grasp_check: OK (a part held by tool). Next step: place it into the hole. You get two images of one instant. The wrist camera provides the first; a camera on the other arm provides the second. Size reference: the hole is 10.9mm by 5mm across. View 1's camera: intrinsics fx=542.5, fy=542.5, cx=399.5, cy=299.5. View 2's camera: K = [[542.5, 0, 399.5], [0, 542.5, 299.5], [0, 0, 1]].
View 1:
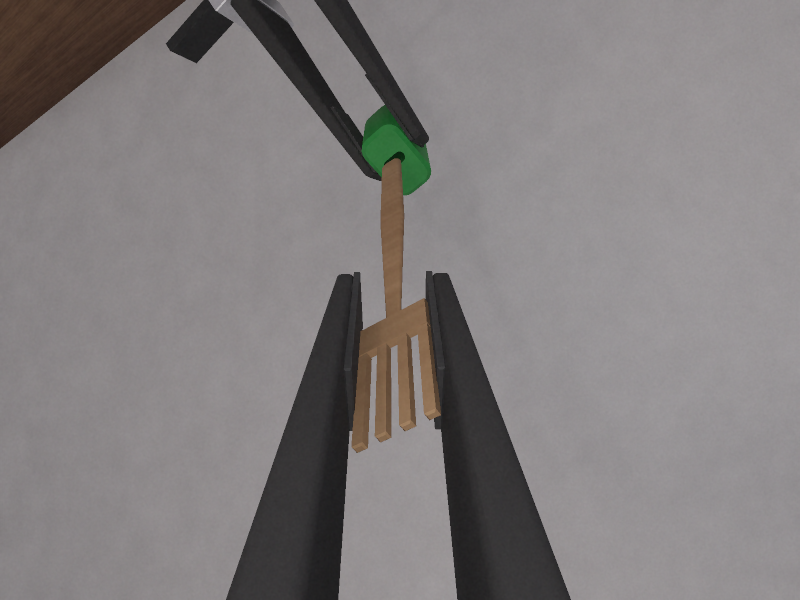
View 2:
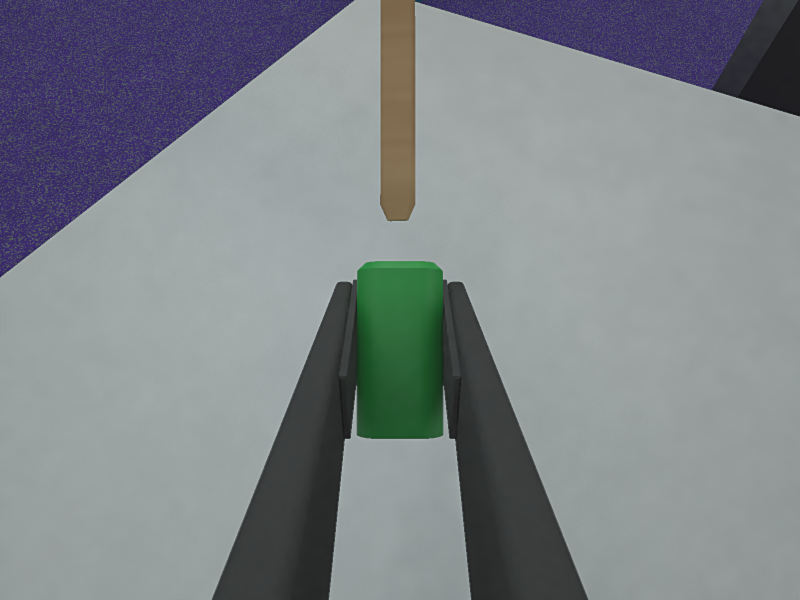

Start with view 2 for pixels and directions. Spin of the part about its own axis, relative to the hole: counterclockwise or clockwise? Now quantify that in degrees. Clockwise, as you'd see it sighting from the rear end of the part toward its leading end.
9° clockwise
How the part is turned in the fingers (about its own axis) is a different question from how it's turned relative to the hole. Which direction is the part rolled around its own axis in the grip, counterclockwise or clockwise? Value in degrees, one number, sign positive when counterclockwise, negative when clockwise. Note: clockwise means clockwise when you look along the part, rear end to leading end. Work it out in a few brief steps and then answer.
Across its leading end, its midline runs from (387, 220) to (408, 219)
Square in the fingers, that would run from (389, 221) to (406, 218)
So it's rolled about 31° counterclockwise
Answer: 31
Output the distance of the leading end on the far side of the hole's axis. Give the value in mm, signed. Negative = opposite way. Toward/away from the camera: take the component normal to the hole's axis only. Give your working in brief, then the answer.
View 2: leading end at (397, 220), hole at (401, 267)
View 1: leading end at (391, 162), hole at (394, 161)
Let g be the gap along the axis, d the offset away from view 2's camera, and s the offset to the right in view 2
s ≈ -1.0 mm
In view 2 it looks 11.9 mm out along the axis: 0.99 g - 0.12 d = 11.9
In view 1 it looks 0.6 mm out along the axis: 0.31 g + 0.74 d + 0.6 s = 0.6
Solving: g = 11.6 mm, d = -3.2 mm
Answer: -3.2
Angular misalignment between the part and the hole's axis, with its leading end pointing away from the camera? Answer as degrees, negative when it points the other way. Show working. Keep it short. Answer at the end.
Leading end at (397, 220)
50 mm back along its center line: (397, 27)
If it were straight, that would be at (397, 27)
The difference has a component of 0.0 px away from the camera
At about 2.19 px/mm, that's 0.0 / 2.19 = 0.0 mm
Its rear end leans asin(0.0 / 50) = 0° that way
Answer: 0
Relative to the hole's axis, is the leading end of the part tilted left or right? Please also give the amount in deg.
0°
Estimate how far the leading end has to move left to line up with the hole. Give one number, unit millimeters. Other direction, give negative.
-1.0
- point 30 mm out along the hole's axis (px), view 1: (395, 185)
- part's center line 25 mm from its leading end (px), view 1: (391, 183)
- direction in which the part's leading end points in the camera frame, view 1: [-0.02, -0.53, 0.84]
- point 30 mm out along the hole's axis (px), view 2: (401, 152)
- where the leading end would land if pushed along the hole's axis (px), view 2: (397, 266)
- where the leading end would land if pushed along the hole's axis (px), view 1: (391, 154)
